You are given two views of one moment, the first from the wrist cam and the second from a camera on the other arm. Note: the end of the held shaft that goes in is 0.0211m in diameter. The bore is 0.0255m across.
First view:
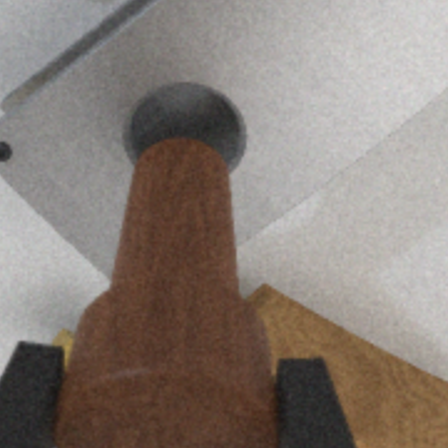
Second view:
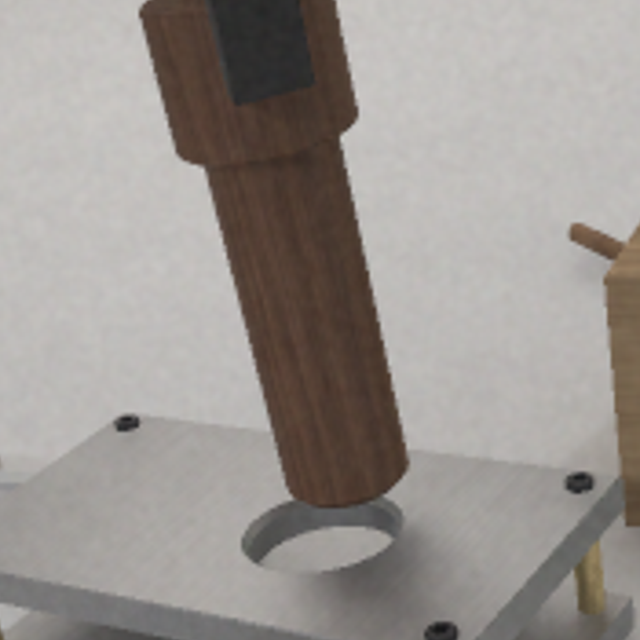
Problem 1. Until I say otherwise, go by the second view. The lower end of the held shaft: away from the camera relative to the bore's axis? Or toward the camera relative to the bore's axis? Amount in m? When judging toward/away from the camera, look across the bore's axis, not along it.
away, 0.001 m
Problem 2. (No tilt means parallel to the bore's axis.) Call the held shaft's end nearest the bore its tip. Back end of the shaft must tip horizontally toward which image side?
Right
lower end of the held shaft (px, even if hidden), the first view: (181, 176)
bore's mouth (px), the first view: (184, 138)
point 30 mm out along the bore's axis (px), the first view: (179, 205)
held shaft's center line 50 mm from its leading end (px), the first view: (173, 308)
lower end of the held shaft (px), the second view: (350, 483)
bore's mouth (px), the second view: (322, 530)
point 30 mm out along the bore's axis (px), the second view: (291, 369)
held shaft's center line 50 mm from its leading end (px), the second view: (283, 199)
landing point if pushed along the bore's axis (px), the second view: (357, 521)
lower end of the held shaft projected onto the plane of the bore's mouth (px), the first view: (182, 161)
